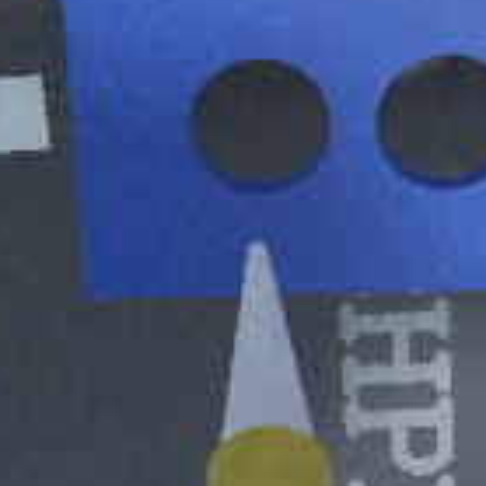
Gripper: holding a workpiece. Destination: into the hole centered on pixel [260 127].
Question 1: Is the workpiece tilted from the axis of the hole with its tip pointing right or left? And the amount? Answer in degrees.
Left, 3°
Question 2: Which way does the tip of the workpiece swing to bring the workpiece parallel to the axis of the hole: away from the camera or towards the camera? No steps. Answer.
Away
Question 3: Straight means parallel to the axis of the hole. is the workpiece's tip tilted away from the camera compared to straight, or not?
no
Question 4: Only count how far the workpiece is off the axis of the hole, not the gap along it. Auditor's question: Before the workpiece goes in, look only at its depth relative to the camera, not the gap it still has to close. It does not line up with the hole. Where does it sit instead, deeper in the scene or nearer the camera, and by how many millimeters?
Deeper in the scene, 7.0 mm
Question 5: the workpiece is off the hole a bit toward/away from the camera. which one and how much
away, 7.0 mm
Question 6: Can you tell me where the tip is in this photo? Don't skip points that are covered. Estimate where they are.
(257, 249)
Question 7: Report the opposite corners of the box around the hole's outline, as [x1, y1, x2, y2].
[188, 58, 331, 193]
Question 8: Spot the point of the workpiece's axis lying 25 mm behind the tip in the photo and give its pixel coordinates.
(268, 461)
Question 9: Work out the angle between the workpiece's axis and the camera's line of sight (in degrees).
35°
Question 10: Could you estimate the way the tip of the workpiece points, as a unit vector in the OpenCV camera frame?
[-0.04, -0.67, 0.74]
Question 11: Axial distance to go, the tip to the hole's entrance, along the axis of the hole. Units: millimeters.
7.3 mm
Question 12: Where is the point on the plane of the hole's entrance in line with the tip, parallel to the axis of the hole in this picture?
(258, 211)
